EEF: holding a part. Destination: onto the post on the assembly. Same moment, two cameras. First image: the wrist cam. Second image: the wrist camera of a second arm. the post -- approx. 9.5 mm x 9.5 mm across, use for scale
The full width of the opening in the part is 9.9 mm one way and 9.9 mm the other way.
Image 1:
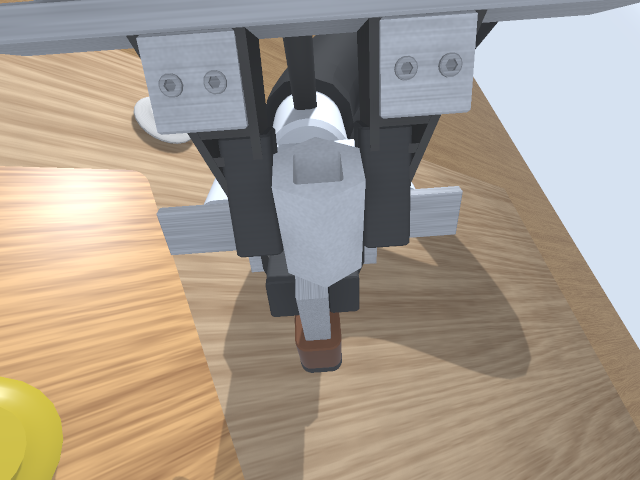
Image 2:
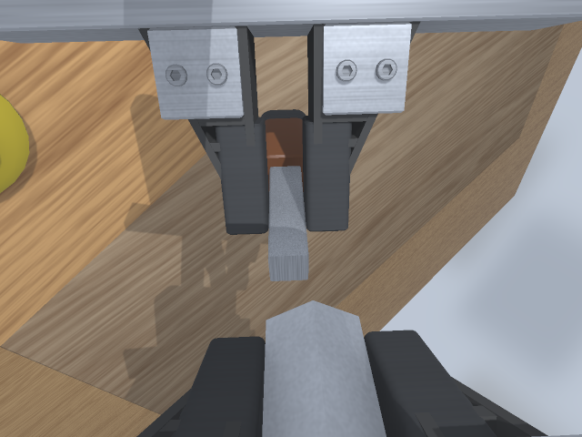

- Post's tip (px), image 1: (311, 284)
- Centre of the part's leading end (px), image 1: (323, 254)
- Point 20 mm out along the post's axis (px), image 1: (306, 248)
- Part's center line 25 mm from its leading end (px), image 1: (318, 180)
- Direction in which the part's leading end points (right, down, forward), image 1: [0.05, 0.65, 0.75]
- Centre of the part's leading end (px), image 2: (312, 333)
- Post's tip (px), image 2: (288, 268)
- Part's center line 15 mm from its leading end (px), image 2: (319, 408)
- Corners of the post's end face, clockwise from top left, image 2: (267, 256), (308, 255), (308, 279), (270, 281)
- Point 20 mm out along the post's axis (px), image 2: (291, 349)
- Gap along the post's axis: 17 mm
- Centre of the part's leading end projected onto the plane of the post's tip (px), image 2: (306, 268)
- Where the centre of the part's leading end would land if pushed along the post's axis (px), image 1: (326, 283)
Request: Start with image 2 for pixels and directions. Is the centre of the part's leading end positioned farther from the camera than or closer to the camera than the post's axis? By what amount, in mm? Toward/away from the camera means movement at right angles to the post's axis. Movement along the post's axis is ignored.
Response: 0 mm
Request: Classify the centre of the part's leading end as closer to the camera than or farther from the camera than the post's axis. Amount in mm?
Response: 0 mm
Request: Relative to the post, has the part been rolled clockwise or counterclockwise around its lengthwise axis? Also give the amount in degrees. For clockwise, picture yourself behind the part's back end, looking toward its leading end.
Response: 0.0°
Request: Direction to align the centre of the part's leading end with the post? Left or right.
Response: Left
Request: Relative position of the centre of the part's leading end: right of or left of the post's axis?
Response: Right
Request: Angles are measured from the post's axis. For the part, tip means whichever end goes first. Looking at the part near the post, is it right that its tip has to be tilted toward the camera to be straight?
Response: Yes
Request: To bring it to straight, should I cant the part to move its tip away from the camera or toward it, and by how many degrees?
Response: Tip toward the camera, 7.2°
